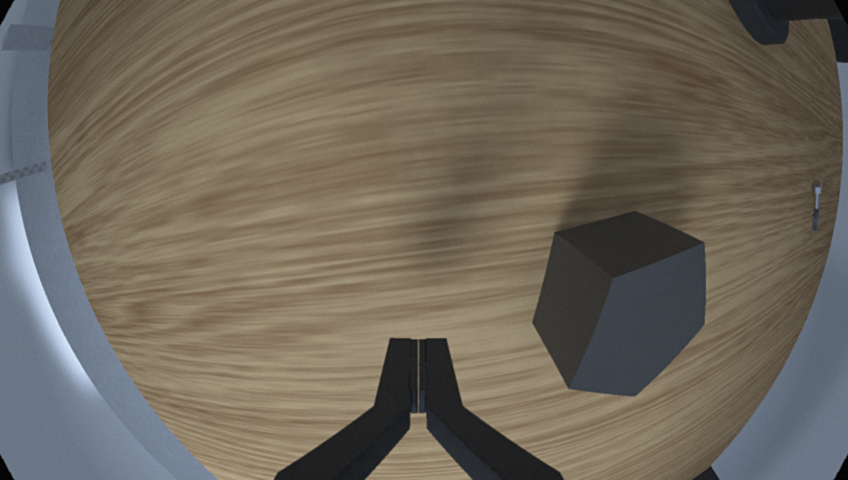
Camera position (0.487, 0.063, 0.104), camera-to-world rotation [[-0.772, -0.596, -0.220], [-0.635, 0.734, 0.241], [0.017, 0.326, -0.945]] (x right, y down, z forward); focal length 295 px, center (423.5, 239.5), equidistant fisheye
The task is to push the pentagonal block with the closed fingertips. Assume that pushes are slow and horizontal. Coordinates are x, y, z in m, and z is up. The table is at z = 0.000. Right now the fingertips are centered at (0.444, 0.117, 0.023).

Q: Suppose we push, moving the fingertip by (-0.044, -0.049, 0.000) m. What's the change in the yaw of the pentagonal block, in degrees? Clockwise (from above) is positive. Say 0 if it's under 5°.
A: 0

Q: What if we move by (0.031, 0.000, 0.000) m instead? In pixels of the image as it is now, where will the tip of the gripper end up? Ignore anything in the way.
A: (343, 302)

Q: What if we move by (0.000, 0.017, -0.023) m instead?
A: (394, 339)

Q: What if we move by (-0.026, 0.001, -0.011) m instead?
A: (466, 363)

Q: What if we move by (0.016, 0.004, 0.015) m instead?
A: (368, 364)

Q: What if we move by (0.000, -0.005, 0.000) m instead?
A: (427, 342)
